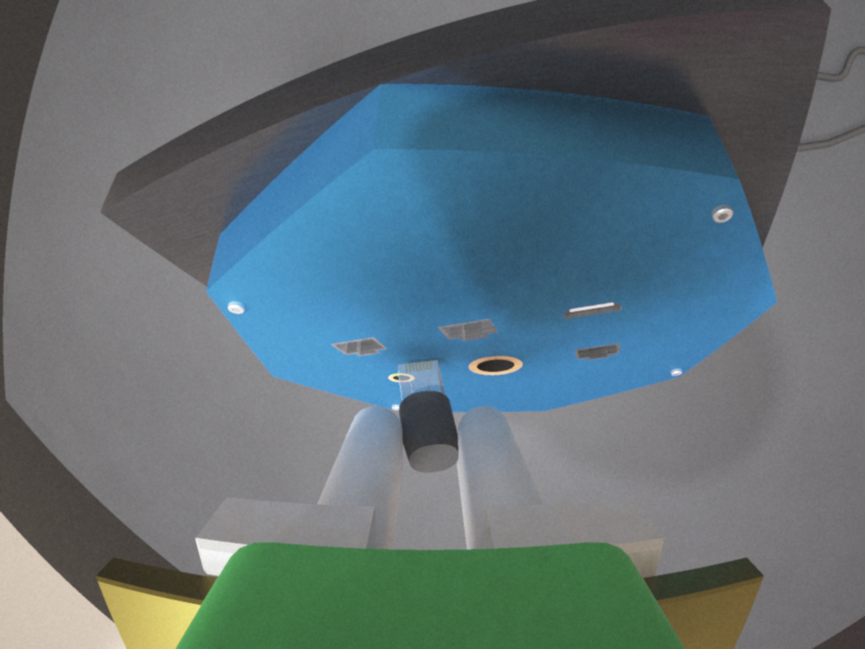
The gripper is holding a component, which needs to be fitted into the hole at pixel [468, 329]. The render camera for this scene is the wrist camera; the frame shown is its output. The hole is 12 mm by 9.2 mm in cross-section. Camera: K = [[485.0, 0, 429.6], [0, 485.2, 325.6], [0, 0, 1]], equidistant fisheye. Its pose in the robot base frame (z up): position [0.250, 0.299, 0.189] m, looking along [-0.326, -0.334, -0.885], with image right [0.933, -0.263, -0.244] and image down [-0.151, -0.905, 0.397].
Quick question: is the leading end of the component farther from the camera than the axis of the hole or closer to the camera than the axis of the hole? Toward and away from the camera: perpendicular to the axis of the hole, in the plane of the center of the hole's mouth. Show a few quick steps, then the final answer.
Tip at (418, 370), hole at (468, 329)
Gap along the axis ≈ 4.1 mm
Pushed straight in, it lands at (418, 357)
Its miss has a component of 27.3 px farther from the camera
Scale that way ≈ 1.38 px/mm
Offset = 27.3 / 1.38 = 19.8 mm
So: farther
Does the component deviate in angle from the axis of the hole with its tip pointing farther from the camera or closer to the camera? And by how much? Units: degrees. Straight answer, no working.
29° farther
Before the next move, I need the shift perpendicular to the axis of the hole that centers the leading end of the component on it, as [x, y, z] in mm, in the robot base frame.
[19.8, 10.2, 9.6]
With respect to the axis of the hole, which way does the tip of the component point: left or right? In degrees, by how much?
8° left
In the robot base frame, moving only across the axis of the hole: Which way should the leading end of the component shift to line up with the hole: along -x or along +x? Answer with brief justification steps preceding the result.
Move right ≈ 14.0 mm, along [0.94, -0.25, -0.23]
Move farther from the camera ≈ -19.8 mm, along [-0.33, -0.69, -0.64]
x: 14.0 × 0.94 + -19.8 × -0.33 = 19.7 mm
So: +x
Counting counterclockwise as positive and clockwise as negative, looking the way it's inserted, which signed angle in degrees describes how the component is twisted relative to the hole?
-21°
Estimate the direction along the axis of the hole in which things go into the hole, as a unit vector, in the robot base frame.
[0.00, 0.68, -0.73]
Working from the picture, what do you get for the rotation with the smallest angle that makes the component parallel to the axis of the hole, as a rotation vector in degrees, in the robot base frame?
[24, -13, -12]
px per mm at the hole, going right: 3.9
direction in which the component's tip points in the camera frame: [-0.13, -0.58, 0.80]
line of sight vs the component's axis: 41°
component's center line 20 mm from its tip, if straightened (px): (417, 437)
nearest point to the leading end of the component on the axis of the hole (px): (469, 344)
